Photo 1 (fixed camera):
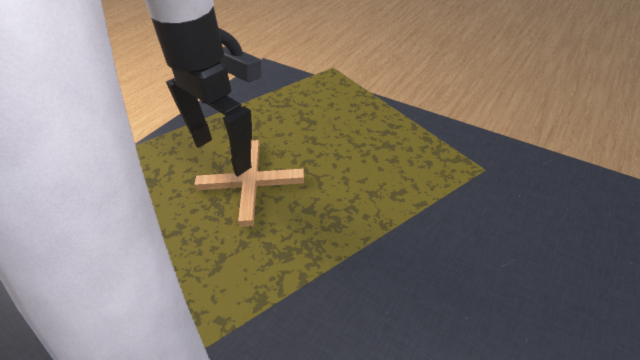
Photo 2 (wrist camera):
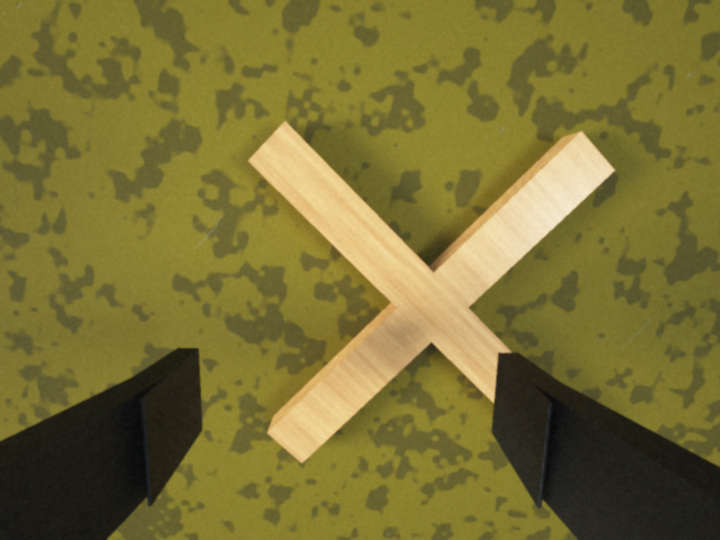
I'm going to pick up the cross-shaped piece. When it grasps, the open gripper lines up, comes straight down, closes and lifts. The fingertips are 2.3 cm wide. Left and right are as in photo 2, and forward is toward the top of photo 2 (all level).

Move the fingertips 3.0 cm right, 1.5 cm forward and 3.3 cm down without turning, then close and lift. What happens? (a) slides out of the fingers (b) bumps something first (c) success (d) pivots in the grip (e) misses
c
